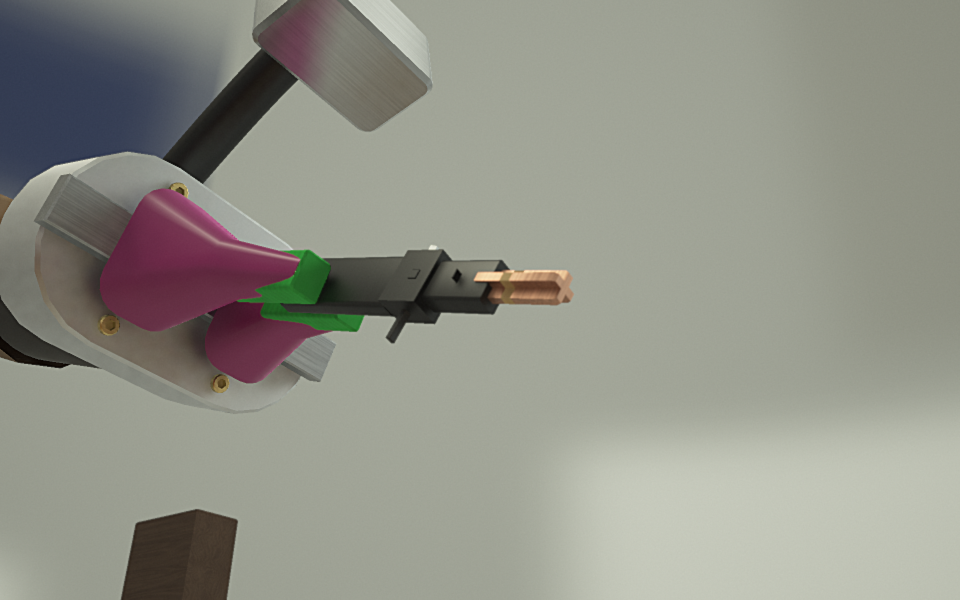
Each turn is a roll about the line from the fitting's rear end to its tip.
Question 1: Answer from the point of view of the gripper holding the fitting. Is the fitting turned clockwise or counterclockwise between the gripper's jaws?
counterclockwise
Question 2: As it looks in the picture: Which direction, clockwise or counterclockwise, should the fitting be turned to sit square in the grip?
counterclockwise
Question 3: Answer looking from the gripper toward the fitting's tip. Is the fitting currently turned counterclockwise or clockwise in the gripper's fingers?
counterclockwise
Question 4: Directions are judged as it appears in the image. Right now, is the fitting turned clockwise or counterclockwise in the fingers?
clockwise
